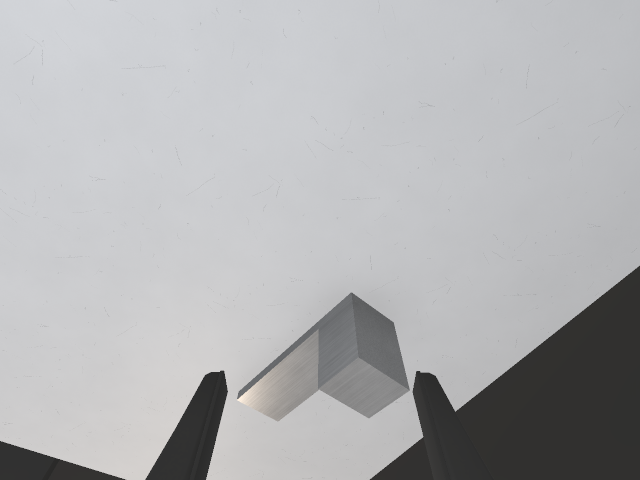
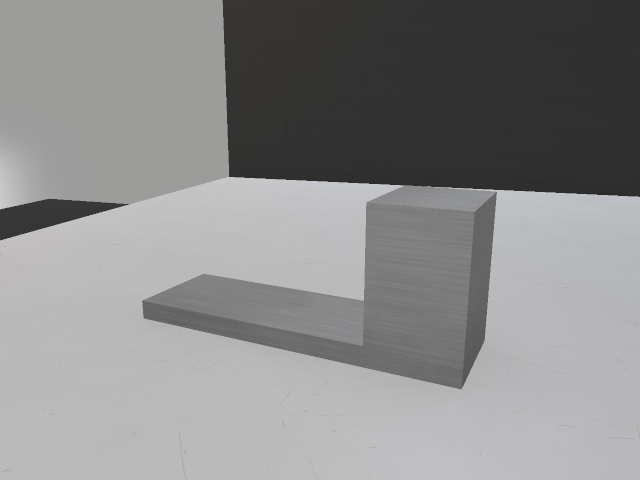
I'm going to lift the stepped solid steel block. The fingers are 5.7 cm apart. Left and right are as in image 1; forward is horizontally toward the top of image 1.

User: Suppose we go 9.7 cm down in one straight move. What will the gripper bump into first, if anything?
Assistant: Nothing
